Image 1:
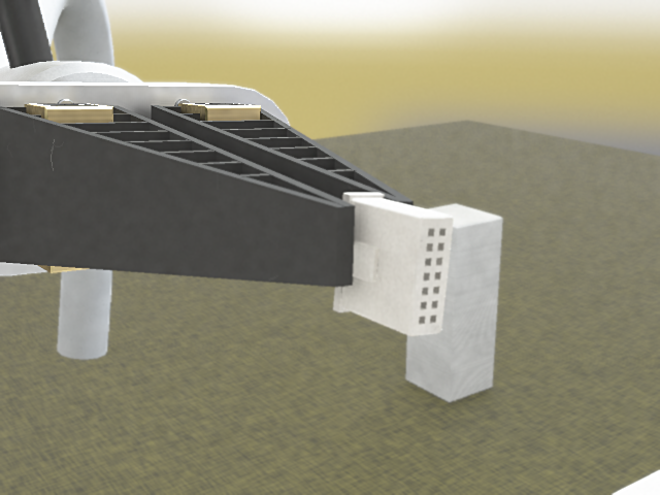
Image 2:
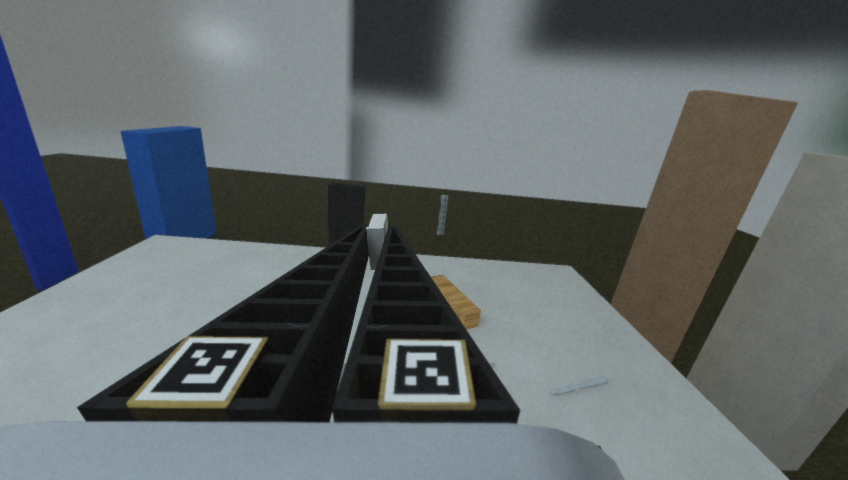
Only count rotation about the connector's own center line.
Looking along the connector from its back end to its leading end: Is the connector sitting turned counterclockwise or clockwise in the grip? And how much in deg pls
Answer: 3° counterclockwise
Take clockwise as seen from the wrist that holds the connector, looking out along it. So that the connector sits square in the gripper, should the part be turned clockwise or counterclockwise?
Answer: clockwise
